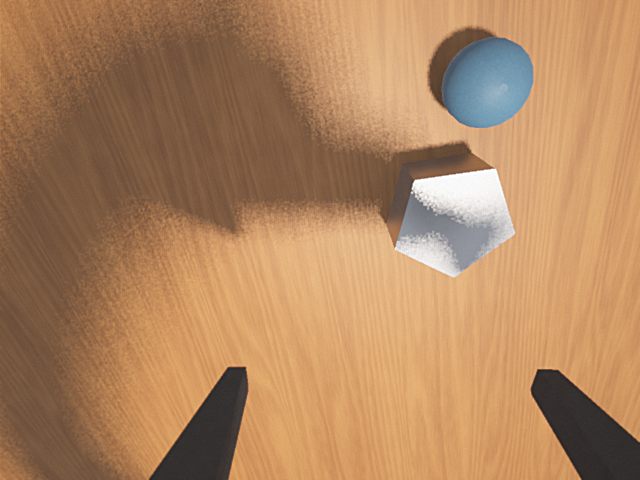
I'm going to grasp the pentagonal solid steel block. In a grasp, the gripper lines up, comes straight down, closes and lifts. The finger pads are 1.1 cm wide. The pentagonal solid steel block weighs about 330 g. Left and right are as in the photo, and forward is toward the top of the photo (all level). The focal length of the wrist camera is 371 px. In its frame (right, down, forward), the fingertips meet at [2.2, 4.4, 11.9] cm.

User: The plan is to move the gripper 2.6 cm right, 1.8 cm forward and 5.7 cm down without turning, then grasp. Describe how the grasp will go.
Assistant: It's held firmly, and lifts cleanly.

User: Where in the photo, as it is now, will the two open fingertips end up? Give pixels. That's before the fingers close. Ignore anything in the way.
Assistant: [327, 245] and [539, 246]

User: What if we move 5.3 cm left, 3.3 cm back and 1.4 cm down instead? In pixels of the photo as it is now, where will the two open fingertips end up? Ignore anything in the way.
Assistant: [130, 406] and [360, 409]

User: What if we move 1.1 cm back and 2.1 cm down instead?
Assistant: [260, 354] and [498, 356]

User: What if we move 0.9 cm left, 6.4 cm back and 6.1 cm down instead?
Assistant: [263, 373] and [431, 375]

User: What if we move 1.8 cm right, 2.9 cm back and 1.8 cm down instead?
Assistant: [306, 395] and [538, 397]
